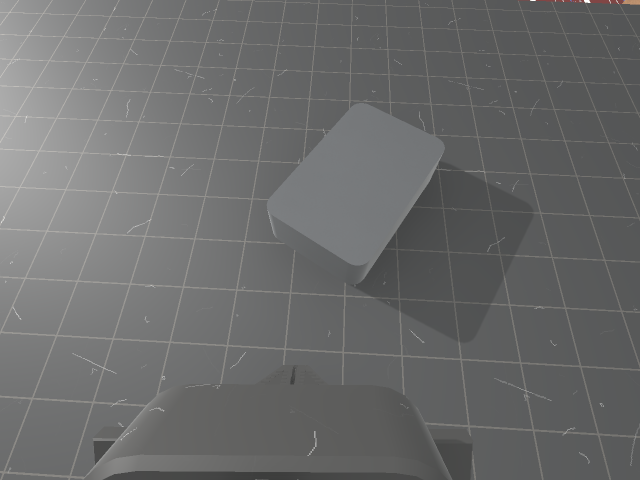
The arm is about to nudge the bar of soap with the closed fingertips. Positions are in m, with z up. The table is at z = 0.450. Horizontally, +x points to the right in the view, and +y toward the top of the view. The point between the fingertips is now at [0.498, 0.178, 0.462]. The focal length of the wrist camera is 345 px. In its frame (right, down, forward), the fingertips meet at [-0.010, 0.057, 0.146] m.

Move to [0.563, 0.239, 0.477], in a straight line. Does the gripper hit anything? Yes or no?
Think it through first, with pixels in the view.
Path of the gripper's tip: [295, 373] to [437, 229]
Height above the table: 0.012 m to 0.027 m
Nothing is in the way.
Answer: No

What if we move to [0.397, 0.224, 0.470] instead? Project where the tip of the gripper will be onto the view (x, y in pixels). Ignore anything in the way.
[78, 265]
